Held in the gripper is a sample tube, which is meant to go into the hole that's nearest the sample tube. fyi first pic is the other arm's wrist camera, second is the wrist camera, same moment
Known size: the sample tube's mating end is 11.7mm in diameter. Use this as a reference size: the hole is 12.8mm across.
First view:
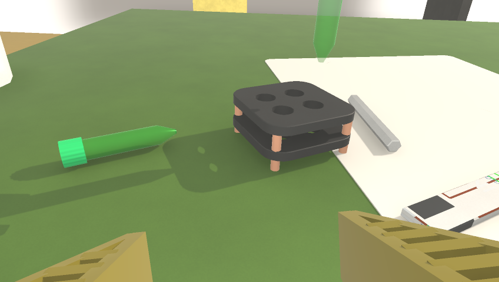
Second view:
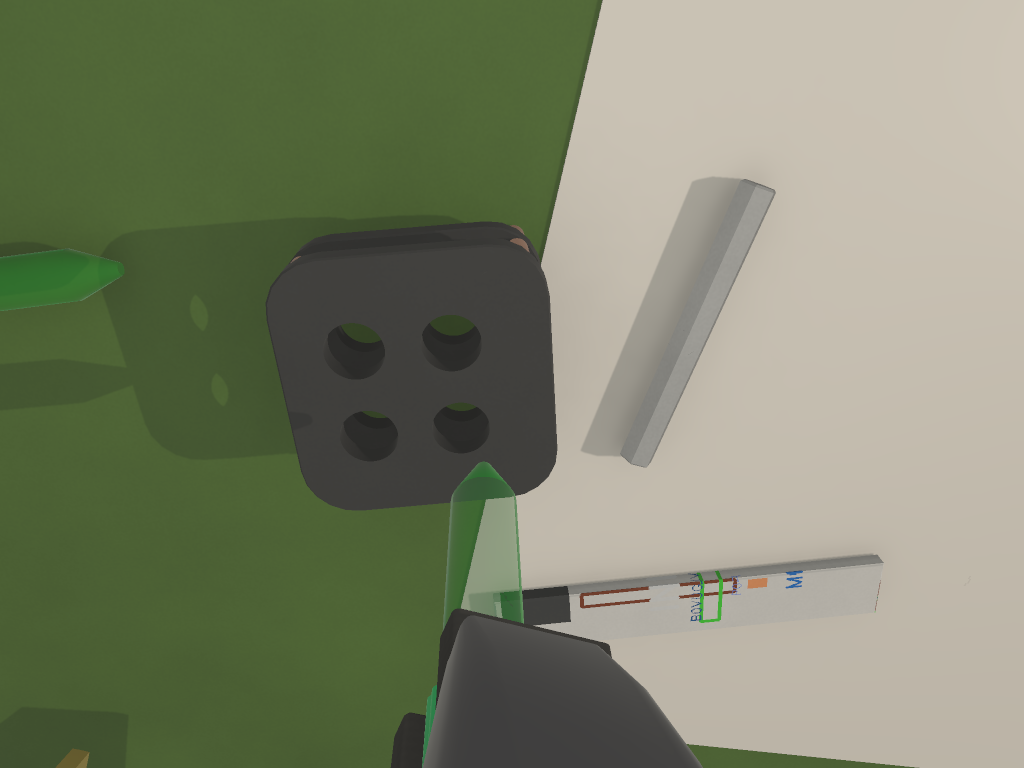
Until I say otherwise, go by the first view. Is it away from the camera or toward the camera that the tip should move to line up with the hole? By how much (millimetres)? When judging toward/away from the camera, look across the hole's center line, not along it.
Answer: Toward, 6.1 mm

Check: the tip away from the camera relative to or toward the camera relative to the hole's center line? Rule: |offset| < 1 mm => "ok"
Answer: Away

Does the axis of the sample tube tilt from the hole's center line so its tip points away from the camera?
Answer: Yes

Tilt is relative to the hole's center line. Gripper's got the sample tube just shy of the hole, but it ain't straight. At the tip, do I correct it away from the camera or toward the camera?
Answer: Toward

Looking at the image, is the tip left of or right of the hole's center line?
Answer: Right

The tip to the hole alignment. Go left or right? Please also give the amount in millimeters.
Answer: Left, 1.4 mm
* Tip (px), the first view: [320, 61]
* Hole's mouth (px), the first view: [312, 104]
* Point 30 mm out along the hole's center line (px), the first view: [319, 52]
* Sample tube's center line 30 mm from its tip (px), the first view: [329, 5]
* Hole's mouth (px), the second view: [461, 428]
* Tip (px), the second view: [483, 467]
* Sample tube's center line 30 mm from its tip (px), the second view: [483, 583]
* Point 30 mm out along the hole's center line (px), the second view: [459, 506]
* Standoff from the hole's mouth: 23.6 mm
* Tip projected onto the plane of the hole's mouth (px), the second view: [481, 410]
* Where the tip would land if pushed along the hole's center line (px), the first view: [315, 101]
